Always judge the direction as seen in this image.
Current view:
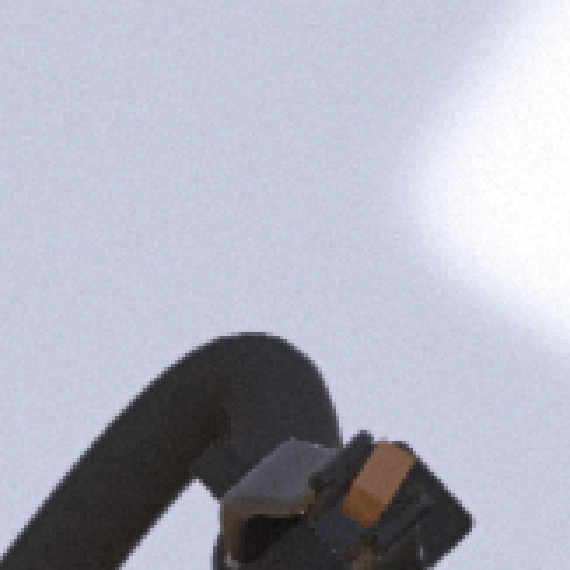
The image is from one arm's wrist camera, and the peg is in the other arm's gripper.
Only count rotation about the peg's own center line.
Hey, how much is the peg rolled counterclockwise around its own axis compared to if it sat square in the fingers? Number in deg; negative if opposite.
15
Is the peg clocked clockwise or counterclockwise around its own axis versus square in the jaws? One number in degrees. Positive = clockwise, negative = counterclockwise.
-15
